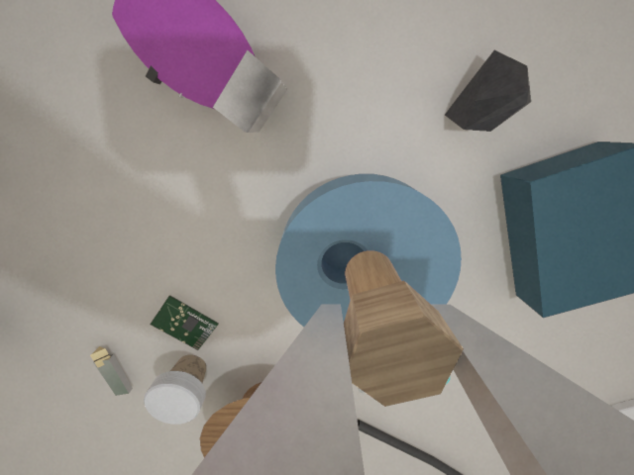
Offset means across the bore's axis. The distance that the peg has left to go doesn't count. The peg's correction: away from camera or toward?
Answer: Toward the camera.
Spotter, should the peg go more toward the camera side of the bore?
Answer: Yes
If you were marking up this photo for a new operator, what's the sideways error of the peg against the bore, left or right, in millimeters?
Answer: Right, 9 mm
